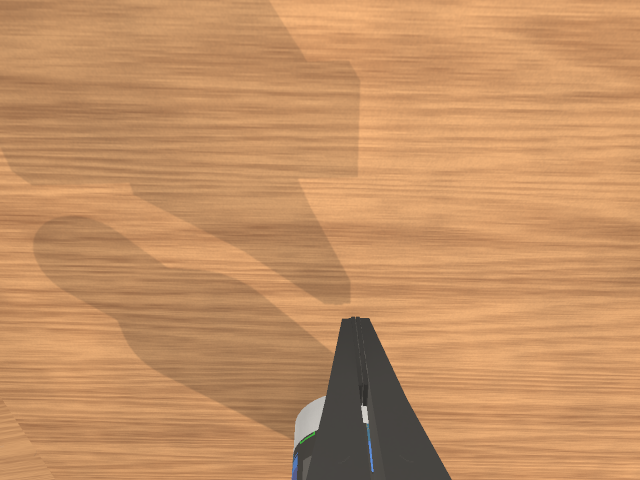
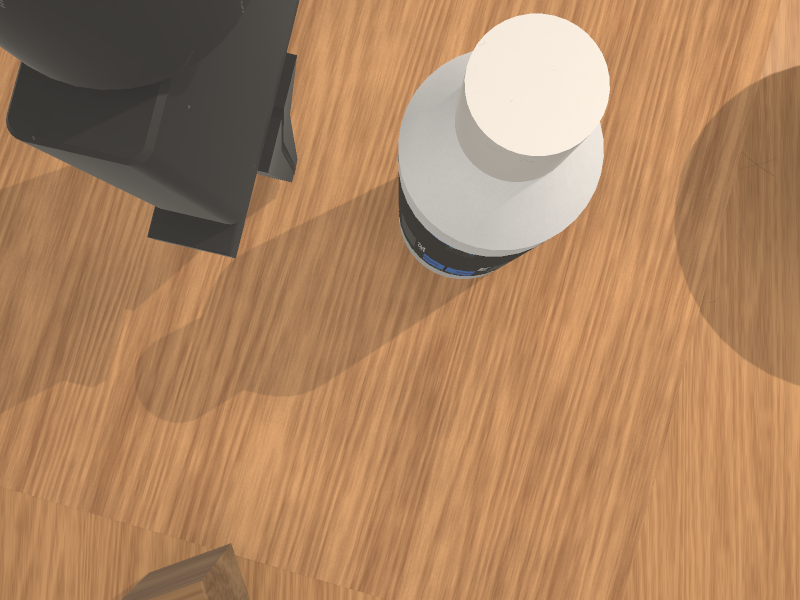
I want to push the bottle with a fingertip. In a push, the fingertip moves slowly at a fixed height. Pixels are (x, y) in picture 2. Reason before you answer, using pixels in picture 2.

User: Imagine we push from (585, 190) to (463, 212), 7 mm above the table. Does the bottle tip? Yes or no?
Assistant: Center of mass: (481, 183)
The push is 7 mm up, and the edge of the base is 27 mm past the center of mass.
Tipping takes table friction over about 3.9, and most tables have less.
Answer: No
